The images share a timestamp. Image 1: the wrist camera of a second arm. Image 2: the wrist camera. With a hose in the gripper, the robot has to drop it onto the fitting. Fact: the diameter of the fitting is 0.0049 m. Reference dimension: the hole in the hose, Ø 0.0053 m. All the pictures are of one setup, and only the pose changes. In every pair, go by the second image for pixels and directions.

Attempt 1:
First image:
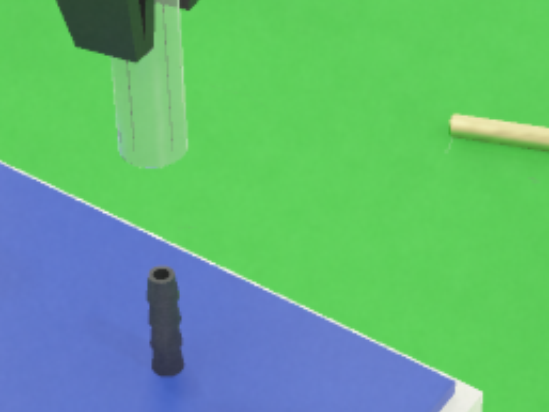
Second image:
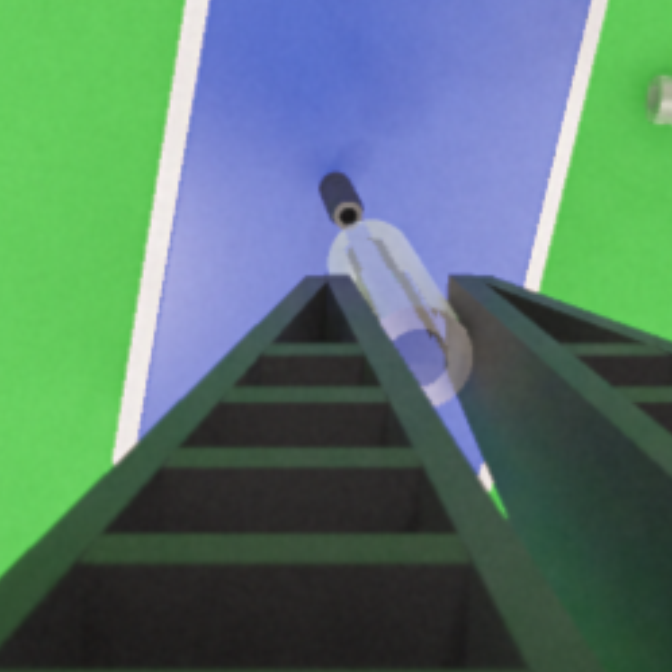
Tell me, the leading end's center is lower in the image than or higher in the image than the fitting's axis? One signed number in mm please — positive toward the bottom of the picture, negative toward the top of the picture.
0

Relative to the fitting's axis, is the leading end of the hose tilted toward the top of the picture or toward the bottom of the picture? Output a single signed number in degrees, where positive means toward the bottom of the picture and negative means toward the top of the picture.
0
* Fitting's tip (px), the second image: (348, 216)
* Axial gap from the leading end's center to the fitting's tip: 22 mm

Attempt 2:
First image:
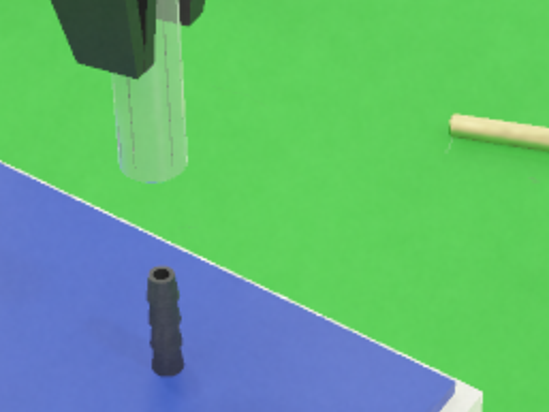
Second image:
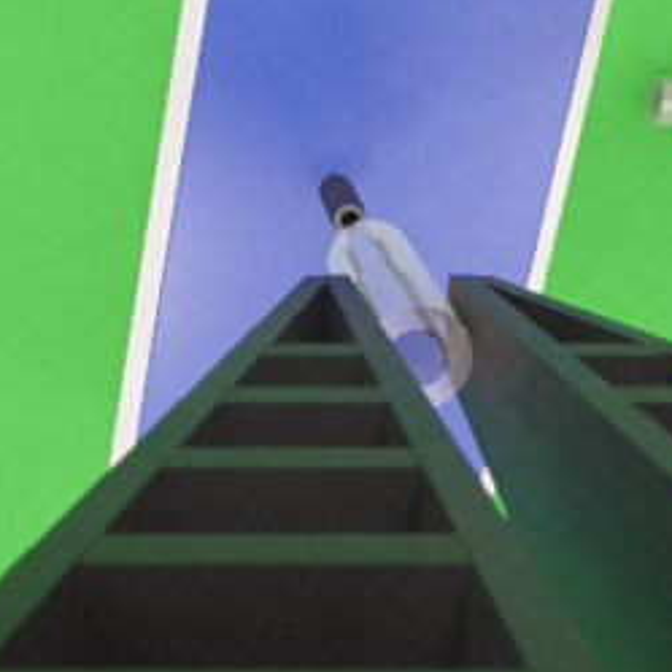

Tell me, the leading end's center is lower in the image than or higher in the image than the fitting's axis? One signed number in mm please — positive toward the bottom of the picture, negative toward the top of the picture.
0

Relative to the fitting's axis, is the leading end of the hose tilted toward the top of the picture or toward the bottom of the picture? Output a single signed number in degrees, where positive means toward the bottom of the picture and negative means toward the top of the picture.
0
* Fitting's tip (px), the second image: (349, 219)
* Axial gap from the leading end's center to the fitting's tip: 20 mm

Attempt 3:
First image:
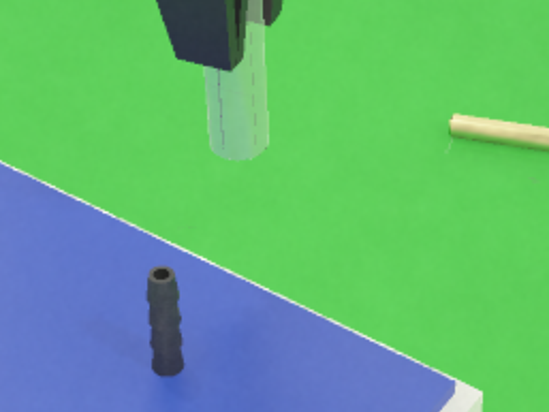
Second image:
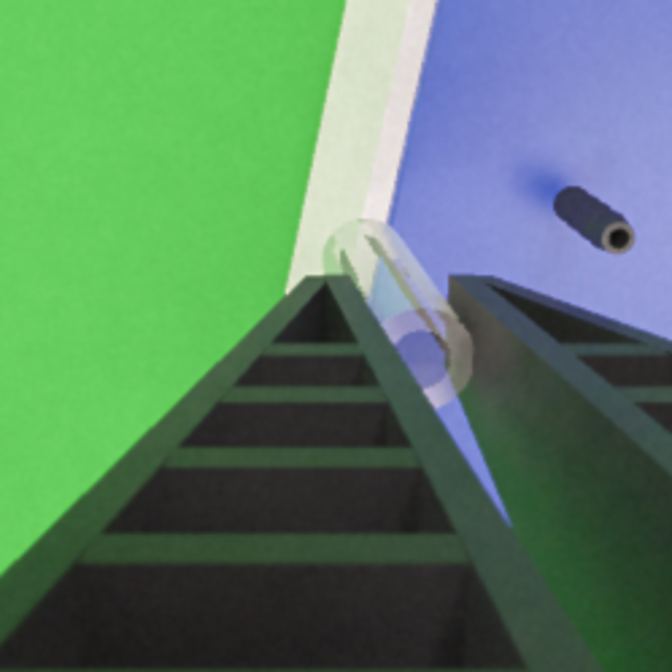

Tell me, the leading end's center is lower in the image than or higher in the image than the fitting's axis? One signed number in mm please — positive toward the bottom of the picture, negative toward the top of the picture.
1

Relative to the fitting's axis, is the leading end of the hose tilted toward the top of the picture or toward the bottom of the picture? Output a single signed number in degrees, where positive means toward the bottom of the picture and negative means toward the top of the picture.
-1
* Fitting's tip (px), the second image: (618, 238)
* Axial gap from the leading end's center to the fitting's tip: 3 mm

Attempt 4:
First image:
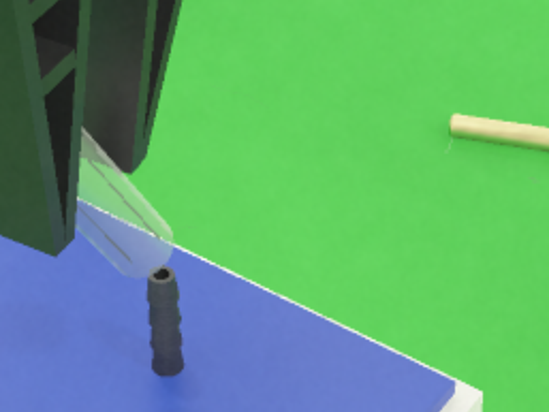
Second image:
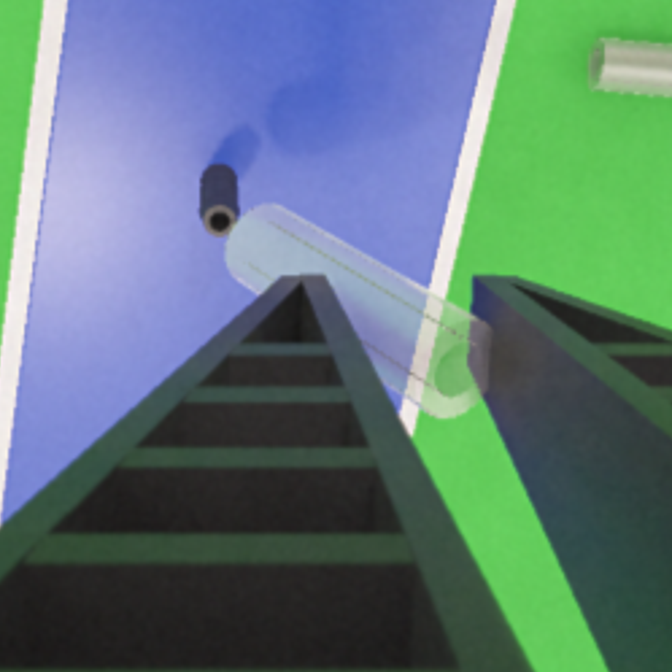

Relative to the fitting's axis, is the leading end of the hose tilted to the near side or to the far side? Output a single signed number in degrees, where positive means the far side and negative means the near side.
-7
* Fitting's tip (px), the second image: (219, 221)
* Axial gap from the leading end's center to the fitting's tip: 8 mm

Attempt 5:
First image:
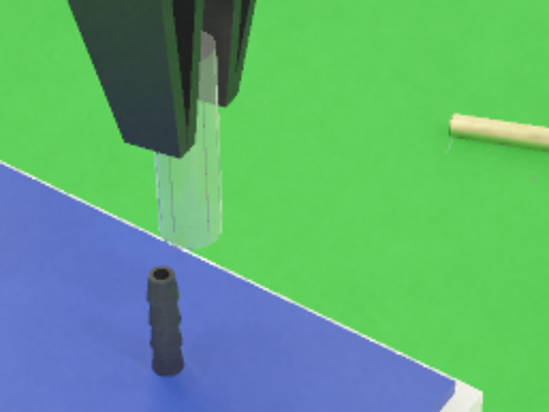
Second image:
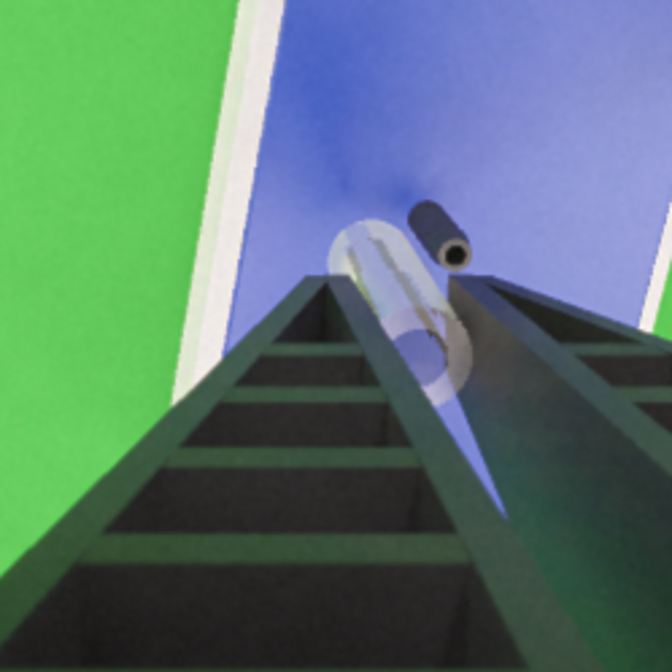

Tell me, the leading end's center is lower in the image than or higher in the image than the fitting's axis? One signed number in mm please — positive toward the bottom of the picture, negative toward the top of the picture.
0

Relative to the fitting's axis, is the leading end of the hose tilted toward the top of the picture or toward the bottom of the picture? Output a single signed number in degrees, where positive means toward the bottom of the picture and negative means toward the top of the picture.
0
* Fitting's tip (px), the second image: (455, 255)
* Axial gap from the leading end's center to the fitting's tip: 1 mm
